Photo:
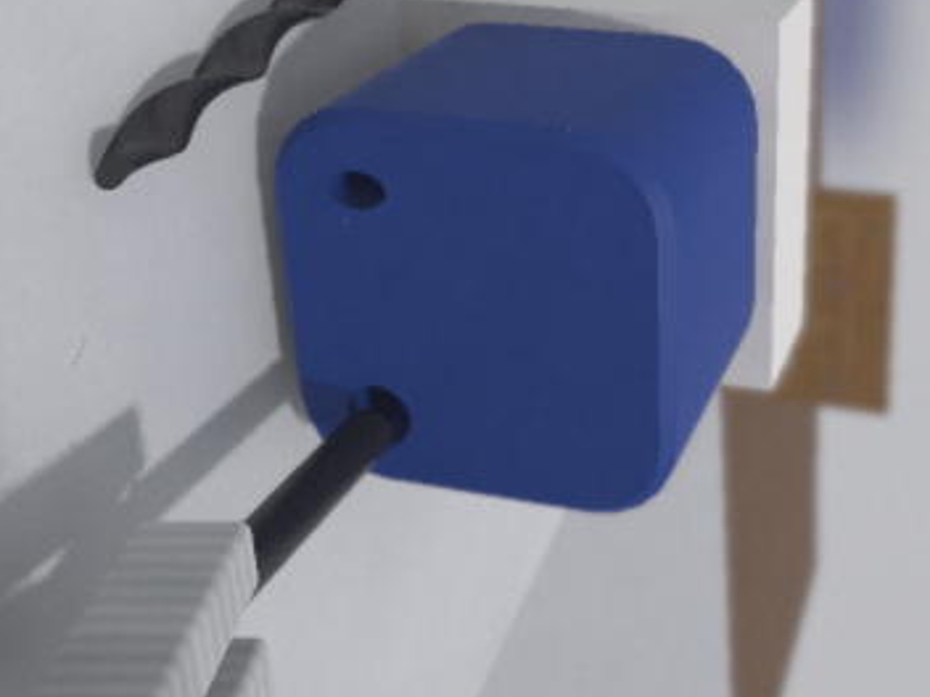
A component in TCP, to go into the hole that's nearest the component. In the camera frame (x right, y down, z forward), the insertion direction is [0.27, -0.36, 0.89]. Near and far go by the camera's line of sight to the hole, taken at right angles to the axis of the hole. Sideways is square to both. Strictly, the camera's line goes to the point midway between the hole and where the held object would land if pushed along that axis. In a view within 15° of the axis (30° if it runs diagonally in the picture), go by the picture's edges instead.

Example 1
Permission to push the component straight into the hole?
Yes. It's lined up and straight, so push it straight in.
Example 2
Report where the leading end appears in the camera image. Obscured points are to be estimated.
(371, 428)
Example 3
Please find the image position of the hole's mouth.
(379, 416)
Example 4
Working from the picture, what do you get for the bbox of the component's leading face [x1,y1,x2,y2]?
[352, 410, 390, 446]
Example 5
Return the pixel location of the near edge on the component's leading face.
(382, 417)
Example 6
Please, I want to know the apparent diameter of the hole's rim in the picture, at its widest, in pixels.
69
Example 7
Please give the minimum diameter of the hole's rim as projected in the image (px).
53
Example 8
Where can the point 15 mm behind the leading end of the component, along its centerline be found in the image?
(295, 509)
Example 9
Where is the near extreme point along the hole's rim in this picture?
(397, 396)
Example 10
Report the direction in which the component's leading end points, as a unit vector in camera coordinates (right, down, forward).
[0.27, -0.37, 0.89]
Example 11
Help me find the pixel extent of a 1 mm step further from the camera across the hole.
7.3
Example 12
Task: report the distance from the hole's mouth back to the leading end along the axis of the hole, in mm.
1.6
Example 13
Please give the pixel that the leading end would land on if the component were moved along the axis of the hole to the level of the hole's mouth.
(379, 420)
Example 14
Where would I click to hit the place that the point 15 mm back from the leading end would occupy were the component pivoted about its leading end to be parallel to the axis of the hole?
(295, 509)
